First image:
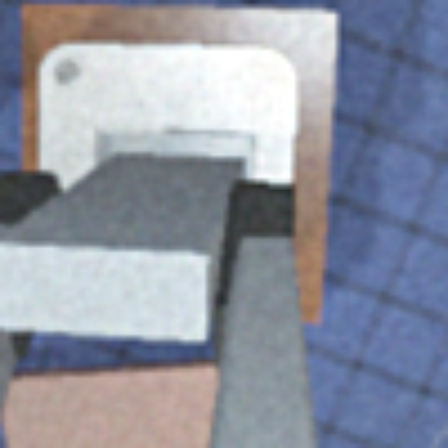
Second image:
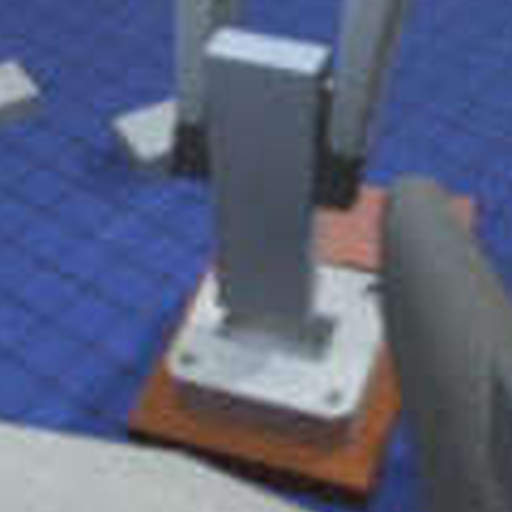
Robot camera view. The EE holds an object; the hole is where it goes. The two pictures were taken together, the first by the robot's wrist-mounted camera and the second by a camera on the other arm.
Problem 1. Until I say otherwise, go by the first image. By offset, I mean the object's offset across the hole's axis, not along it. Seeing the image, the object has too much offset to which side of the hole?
The right
